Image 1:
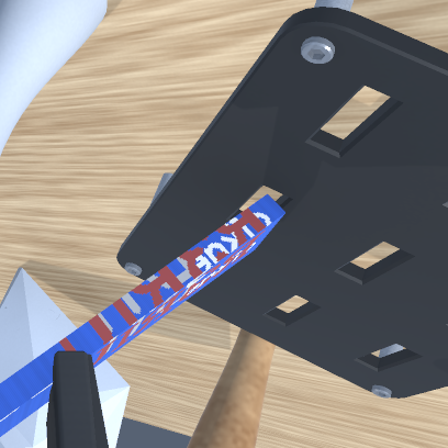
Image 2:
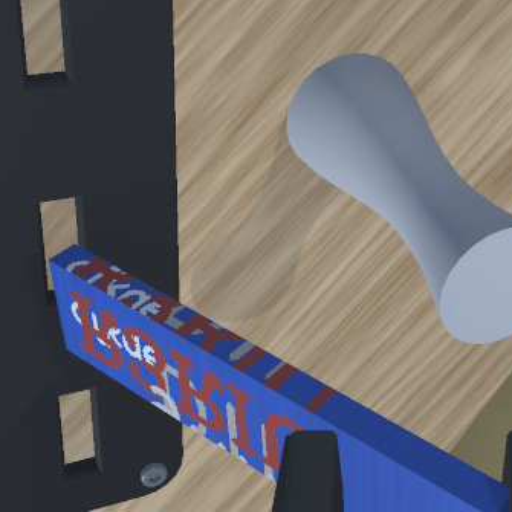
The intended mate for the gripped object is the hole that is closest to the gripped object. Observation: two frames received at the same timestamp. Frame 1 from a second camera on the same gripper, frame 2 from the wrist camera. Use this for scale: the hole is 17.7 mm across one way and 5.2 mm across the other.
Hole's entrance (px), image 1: (257, 210)
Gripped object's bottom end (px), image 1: (261, 222)
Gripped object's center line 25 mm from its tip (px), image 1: (164, 292)
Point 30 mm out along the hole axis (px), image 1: (210, 343)
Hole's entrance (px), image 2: (63, 252)
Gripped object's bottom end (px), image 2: (69, 296)
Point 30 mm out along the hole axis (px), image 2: (105, 378)
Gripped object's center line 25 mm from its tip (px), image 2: (190, 369)
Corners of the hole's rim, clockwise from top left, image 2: (40, 204), (78, 198), (85, 296), (50, 303)
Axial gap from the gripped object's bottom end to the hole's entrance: 5 mm
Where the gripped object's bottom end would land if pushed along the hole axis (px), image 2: (63, 278)
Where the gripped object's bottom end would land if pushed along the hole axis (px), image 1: (268, 201)
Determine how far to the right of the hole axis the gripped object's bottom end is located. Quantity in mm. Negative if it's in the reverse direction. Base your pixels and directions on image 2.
-1
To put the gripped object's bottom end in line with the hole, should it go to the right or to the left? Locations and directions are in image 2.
Right
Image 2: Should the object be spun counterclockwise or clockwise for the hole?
Clockwise
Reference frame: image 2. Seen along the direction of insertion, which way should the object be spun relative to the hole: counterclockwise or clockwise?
It should be spun clockwise.
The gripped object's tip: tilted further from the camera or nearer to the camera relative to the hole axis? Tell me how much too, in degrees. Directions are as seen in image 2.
4.9° nearer
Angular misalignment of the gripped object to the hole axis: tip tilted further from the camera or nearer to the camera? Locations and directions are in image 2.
Nearer
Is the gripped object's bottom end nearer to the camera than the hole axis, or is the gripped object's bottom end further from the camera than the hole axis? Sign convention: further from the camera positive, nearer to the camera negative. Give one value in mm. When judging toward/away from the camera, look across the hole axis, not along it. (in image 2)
+5
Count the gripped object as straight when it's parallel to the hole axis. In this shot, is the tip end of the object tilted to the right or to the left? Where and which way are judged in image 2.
It's tilted to the left.
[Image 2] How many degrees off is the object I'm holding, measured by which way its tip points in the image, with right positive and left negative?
-28.5°
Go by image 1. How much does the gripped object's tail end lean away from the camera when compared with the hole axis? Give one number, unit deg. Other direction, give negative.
-7.1
